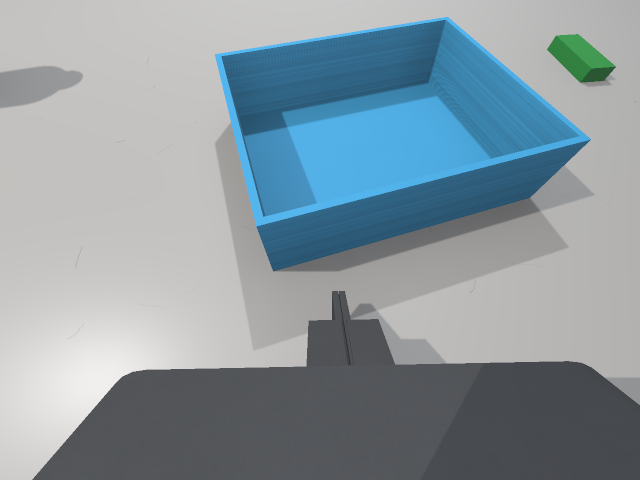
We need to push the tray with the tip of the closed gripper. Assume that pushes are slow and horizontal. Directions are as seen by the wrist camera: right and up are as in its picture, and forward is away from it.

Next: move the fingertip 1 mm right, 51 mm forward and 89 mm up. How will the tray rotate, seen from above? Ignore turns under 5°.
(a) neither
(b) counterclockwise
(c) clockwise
c

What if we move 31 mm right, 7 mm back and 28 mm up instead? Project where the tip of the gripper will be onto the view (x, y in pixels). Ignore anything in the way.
(402, 253)

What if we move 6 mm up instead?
(338, 296)
